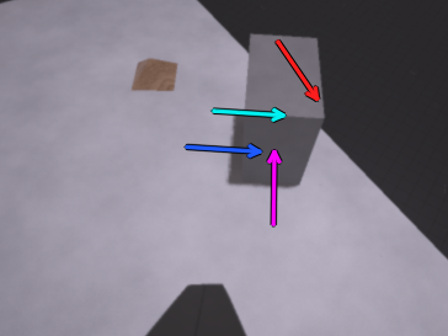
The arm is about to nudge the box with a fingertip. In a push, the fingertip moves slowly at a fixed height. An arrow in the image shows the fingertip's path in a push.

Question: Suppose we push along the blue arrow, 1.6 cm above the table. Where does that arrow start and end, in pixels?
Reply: From (186, 147) to (259, 151)

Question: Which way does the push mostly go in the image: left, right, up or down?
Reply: right

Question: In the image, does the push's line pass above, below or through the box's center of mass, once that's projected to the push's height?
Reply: Below it

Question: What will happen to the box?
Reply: It slides, and turns counterclockwise by about 25° (seen from above).
